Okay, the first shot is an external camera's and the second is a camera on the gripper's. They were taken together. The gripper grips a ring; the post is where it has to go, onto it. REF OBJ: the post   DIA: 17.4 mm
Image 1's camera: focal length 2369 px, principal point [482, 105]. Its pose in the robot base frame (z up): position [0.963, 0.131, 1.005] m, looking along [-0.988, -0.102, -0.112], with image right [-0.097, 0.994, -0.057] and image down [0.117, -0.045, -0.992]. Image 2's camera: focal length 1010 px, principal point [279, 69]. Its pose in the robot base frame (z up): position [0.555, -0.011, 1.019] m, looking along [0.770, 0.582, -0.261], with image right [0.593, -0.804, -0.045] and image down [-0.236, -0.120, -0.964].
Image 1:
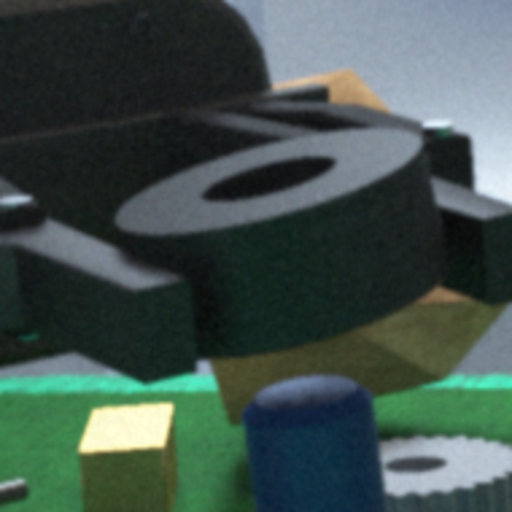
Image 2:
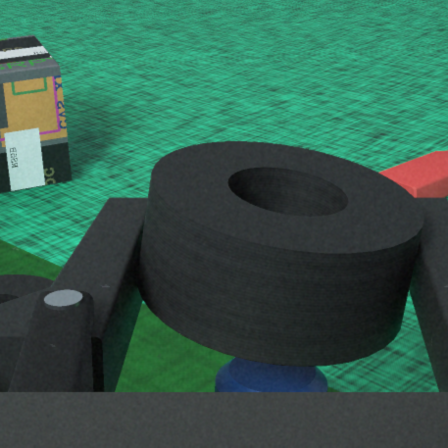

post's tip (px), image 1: [305, 392]
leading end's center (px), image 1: [301, 300]
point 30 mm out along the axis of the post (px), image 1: [273, 170]
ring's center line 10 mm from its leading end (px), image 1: [282, 228]
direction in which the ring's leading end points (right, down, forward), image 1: [0.23, 0.95, 0.22]
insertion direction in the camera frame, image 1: [0.12, 0.97, 0.19]
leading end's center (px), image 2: [270, 293]
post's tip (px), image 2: [272, 369]
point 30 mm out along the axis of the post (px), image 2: [282, 185]
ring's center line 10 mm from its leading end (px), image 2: [280, 232]
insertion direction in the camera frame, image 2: [-0.05, 0.97, 0.23]
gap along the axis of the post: 12.4 mm
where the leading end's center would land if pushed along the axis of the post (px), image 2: [266, 367]
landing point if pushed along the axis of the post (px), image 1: [314, 391]

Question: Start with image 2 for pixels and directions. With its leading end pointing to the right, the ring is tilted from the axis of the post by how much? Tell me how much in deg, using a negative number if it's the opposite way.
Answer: -6.2

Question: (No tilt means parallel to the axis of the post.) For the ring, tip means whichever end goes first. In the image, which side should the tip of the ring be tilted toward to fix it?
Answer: Right

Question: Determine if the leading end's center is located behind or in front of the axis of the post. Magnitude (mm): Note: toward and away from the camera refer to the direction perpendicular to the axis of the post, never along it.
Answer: 0.6 mm behind

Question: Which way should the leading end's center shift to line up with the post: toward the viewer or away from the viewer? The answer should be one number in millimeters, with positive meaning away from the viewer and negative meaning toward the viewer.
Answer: -0.6

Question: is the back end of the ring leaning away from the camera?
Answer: no

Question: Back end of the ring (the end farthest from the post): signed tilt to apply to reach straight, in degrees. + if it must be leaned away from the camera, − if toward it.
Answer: 1.7°

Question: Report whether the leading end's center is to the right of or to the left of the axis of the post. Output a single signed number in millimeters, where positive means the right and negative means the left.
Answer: -1.0

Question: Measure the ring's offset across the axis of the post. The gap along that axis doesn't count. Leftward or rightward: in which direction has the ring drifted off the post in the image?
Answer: Leftward

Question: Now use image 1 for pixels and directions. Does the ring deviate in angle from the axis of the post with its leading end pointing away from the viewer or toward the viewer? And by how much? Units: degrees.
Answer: 1.0 degrees away
